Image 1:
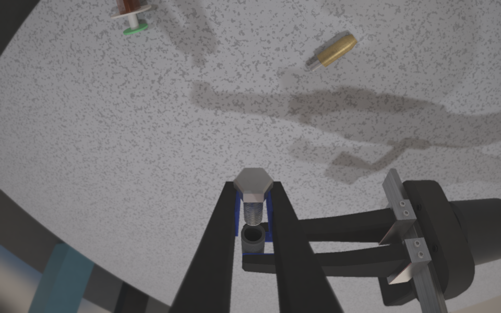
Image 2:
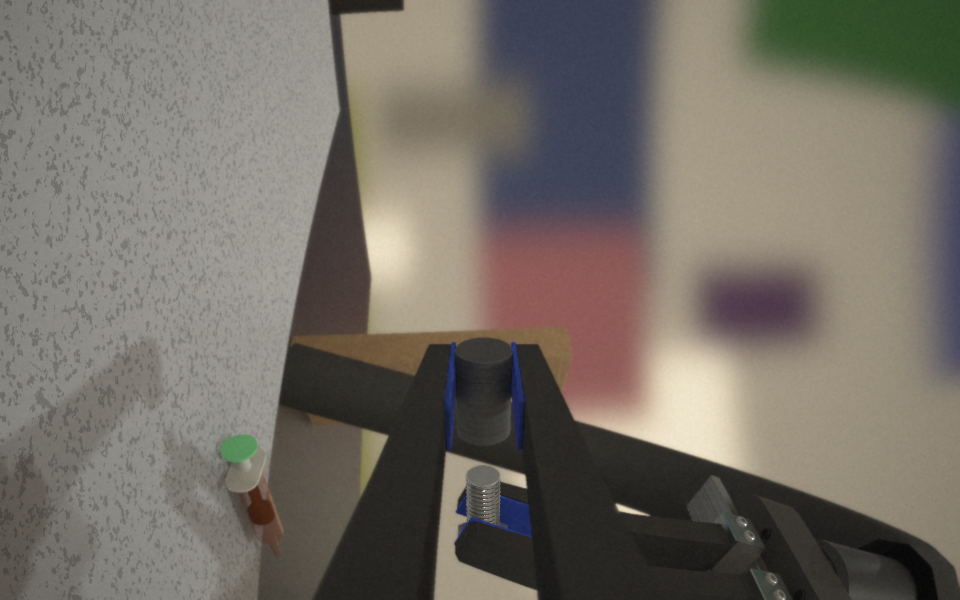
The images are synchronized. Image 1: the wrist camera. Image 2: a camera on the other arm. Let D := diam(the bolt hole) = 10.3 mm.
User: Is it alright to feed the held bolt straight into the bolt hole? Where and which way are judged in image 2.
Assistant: Yes. It's lined up and straight, so slide it straight in.
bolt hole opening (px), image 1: (253, 233)
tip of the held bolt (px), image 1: (253, 218)
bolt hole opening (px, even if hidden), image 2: (483, 429)
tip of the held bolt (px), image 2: (483, 474)
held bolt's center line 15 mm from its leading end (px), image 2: (483, 513)
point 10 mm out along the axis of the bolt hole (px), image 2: (483, 459)
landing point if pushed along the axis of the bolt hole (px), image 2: (483, 429)
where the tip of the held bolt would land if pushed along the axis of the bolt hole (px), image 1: (253, 233)
